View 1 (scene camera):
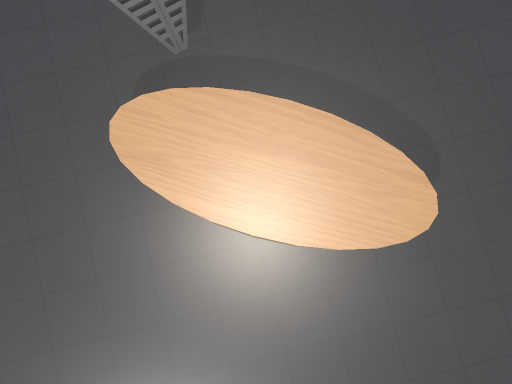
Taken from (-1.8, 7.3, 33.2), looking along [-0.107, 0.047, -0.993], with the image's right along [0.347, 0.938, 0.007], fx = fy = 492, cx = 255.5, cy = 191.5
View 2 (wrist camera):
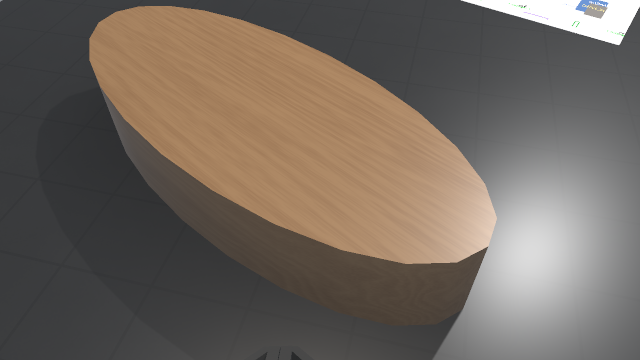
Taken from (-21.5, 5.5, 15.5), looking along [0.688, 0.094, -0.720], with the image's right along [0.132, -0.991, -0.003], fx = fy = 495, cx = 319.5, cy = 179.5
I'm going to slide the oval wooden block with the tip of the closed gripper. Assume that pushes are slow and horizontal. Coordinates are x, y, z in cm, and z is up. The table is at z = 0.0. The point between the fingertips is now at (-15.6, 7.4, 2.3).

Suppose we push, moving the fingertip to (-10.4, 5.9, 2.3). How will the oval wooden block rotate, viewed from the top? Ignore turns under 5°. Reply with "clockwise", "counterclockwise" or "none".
counterclockwise
